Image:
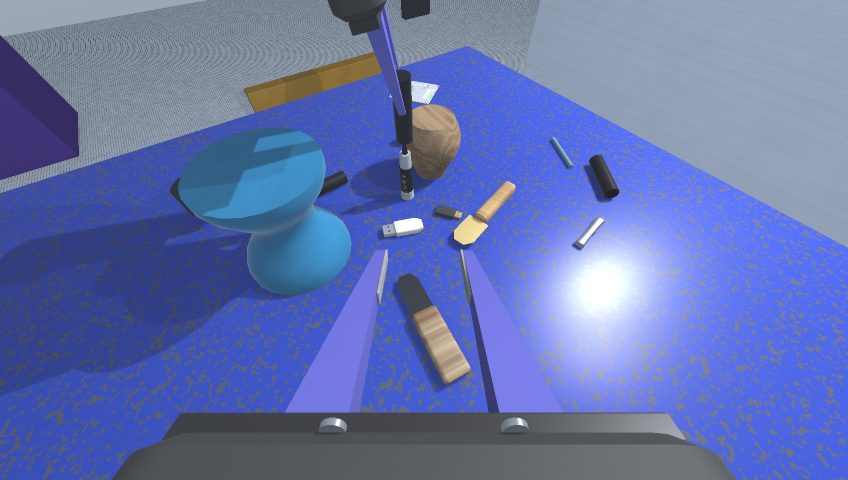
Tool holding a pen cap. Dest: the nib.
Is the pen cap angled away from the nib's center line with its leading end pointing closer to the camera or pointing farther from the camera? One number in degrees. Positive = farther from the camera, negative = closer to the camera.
6

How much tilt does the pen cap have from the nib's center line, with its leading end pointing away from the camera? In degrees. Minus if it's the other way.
6

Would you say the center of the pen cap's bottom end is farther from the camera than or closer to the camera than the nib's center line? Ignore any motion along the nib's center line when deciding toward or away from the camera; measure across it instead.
Closer
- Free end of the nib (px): [404, 143]
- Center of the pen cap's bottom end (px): [404, 138]
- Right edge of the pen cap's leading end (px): [413, 138]
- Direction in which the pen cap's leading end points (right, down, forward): [0.00, 0.51, 0.86]
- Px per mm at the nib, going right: 1.1
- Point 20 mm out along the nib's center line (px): [403, 124]
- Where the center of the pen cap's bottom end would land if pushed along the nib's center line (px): [405, 148]
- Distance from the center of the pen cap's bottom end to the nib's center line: 7 mm
